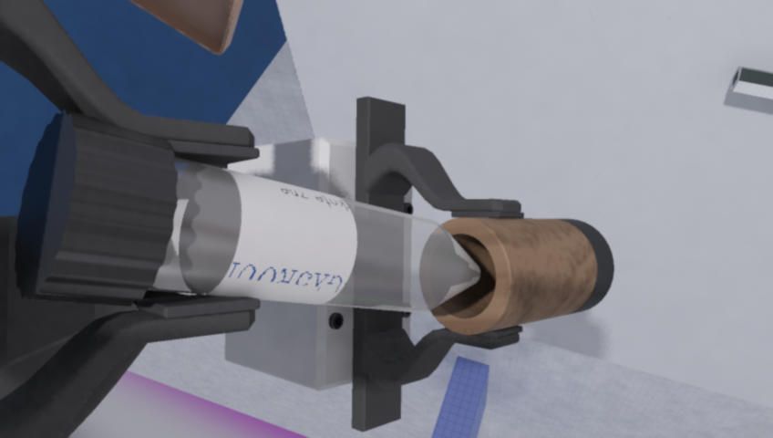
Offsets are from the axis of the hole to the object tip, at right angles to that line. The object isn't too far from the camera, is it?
No, it isn't.
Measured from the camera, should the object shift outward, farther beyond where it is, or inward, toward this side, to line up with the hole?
Outward
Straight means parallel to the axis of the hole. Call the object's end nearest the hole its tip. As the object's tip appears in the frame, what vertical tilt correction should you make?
Tip tilted up
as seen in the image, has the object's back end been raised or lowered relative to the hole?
it's been raised.
